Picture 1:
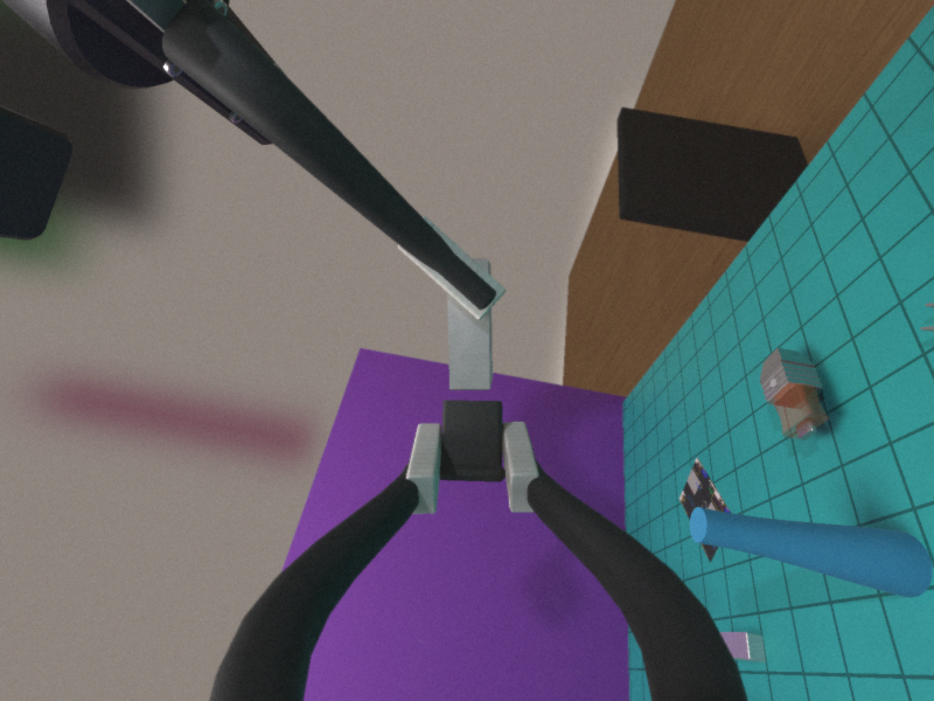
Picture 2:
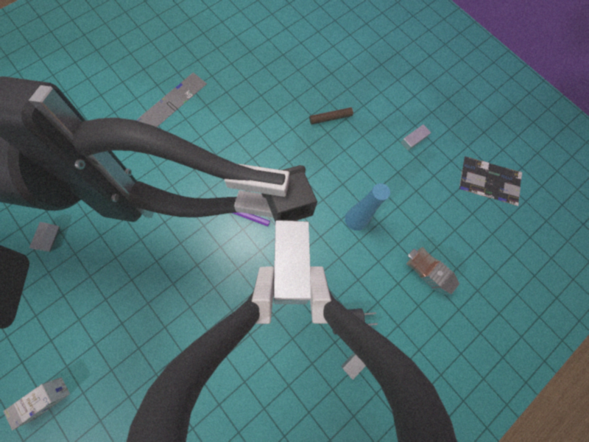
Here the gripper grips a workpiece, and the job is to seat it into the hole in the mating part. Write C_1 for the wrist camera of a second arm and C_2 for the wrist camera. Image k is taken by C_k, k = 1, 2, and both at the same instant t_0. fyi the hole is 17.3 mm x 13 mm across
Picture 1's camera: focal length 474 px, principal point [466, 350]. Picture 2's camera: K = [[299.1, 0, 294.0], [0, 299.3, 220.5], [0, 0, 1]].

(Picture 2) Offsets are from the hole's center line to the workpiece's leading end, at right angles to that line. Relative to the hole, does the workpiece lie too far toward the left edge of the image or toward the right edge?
It lies too far toward the left edge.
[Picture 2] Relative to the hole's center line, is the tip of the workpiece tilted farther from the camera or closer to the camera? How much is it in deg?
farther, 6 degrees
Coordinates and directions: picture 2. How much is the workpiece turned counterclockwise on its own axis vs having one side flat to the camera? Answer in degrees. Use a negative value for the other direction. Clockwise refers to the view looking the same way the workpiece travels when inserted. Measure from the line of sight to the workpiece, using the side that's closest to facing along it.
-5
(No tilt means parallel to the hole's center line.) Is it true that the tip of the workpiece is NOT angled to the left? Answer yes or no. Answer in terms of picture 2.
yes
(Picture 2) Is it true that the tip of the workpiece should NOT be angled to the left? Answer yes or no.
no
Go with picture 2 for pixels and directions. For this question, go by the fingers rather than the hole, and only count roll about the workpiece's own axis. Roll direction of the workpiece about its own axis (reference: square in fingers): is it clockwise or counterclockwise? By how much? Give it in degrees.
clockwise, 5 degrees
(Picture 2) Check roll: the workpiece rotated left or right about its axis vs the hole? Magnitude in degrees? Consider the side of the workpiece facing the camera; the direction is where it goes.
right, 1 degree
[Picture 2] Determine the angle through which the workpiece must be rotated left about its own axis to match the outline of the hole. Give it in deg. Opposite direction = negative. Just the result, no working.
+1
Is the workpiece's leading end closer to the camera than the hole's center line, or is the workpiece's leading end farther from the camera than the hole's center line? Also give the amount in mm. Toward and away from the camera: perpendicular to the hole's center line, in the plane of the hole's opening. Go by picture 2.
closer, 1.8 mm
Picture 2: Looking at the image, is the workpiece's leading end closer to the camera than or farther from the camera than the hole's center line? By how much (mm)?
closer, 1.8 mm
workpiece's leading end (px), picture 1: [472, 386]
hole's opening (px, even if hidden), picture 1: [474, 405]
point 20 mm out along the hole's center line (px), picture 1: [476, 347]
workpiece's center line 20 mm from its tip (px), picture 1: [471, 324]
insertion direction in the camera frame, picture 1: [-0.03, 0.97, -0.25]
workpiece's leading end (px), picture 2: [291, 225]
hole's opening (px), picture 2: [296, 214]
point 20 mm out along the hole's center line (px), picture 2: [310, 247]
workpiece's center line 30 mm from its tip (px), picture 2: [291, 281]
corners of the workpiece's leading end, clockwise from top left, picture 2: [277, 220], [306, 221], [304, 230], [276, 229]
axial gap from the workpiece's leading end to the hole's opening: 5.6 mm
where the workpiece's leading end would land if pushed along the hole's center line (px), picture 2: [287, 216]
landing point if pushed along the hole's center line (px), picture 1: [471, 403]
